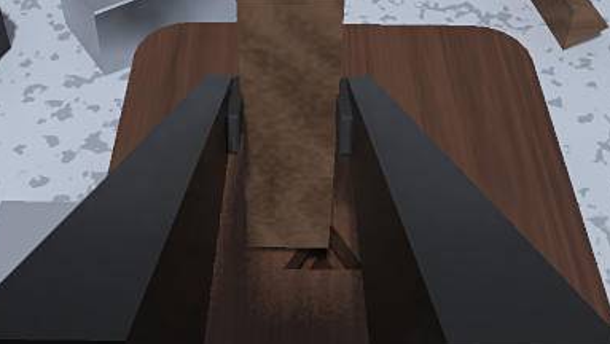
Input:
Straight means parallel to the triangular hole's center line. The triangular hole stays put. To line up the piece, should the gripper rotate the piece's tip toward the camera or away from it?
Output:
Rotate the tip 2° toward the camera.
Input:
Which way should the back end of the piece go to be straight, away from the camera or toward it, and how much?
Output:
Away from the camera, 2 degrees.
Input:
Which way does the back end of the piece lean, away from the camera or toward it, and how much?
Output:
Toward the camera, 2 degrees.
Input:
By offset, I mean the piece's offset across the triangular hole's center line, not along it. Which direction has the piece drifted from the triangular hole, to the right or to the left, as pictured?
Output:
It has drifted to the left.
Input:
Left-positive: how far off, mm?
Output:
7.7 mm
